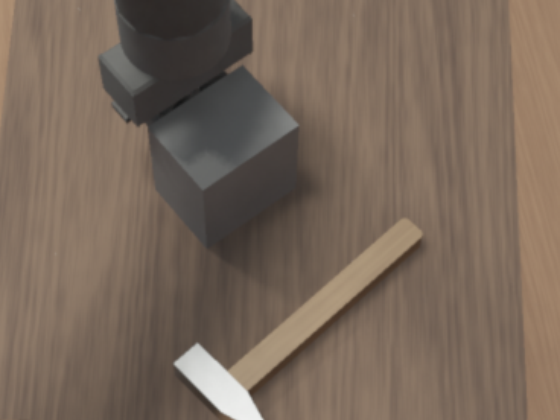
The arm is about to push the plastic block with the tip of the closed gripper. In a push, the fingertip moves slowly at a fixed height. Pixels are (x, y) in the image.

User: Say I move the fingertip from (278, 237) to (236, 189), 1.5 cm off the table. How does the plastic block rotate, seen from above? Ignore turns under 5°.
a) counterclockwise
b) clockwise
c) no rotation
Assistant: c
